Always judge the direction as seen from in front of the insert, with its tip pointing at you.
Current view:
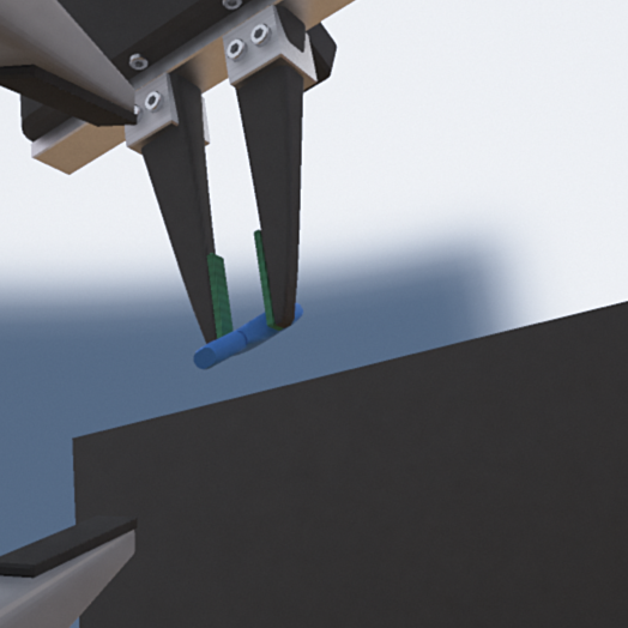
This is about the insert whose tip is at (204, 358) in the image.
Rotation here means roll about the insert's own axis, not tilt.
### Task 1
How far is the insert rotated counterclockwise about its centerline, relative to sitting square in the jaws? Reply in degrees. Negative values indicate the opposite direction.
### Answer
7
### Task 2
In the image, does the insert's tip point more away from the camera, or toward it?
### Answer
Toward
